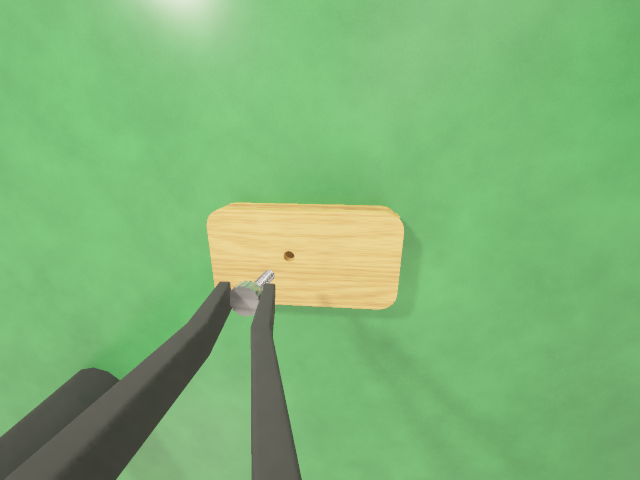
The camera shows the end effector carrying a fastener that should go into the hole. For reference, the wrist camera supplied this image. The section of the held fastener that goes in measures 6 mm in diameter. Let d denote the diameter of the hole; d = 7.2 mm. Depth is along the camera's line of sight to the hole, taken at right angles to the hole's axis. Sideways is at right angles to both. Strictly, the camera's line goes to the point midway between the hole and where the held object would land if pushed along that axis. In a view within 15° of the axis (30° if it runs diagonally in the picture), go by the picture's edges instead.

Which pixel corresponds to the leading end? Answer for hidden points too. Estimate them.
[269, 274]
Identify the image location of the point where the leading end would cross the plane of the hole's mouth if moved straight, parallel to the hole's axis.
[283, 251]
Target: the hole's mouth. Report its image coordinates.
[288, 256]
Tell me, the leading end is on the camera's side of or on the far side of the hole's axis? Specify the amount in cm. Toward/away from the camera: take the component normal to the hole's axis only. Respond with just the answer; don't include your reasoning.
camera's side, 0.08 cm
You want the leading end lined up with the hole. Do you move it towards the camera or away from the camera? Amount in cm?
away, 0.08 cm
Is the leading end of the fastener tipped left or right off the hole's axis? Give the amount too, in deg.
right, 7.4 degrees
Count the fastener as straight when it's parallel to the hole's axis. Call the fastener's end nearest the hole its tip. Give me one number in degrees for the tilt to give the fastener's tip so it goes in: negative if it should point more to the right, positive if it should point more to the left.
+7.4°
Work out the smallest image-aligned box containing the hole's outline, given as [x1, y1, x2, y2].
[283, 251, 294, 261]
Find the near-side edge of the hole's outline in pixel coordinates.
[291, 251]
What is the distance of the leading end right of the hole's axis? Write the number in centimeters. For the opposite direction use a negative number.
-0.46
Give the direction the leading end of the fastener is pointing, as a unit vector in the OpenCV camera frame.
[0.21, -0.27, 0.94]
